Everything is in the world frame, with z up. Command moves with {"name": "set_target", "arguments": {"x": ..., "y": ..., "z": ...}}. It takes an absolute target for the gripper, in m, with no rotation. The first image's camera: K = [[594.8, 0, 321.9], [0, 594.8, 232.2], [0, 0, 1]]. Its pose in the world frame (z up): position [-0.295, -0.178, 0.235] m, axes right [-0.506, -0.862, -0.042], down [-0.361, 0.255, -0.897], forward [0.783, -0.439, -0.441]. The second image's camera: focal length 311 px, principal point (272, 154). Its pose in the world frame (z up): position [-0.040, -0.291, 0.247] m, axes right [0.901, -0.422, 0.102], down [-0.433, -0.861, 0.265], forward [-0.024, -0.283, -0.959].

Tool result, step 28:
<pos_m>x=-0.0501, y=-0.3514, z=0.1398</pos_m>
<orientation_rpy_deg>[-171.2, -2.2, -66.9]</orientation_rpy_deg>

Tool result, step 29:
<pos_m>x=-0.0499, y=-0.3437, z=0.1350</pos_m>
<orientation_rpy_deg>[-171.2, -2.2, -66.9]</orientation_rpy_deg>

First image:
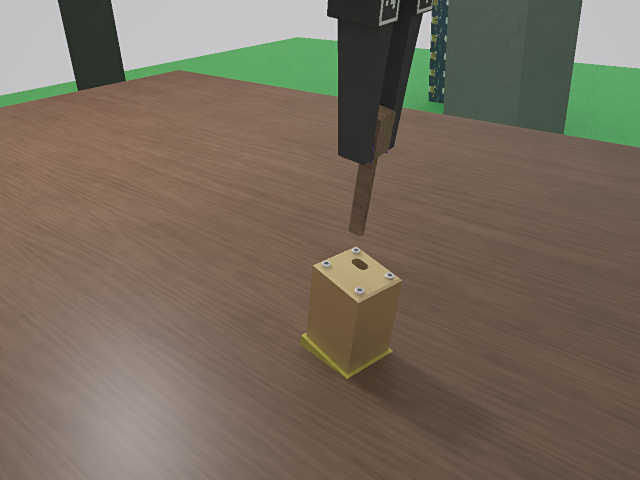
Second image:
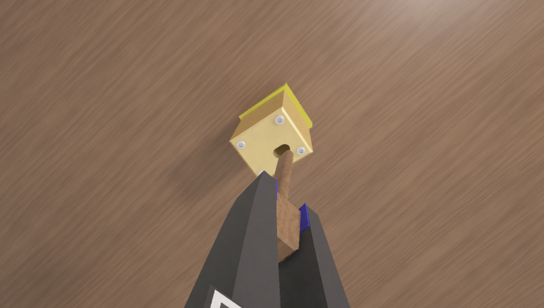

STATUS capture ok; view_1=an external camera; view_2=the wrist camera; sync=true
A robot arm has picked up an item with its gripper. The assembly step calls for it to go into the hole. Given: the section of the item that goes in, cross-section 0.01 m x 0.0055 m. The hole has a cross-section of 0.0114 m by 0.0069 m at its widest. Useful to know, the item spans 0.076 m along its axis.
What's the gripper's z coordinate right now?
0.1350

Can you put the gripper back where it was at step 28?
{"name": "set_target", "arguments": {"x": -0.0501, "y": -0.3514, "z": 0.1398}}

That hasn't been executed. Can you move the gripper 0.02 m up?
{"name": "set_target", "arguments": {"x": -0.0499, "y": -0.3437, "z": 0.1550}}
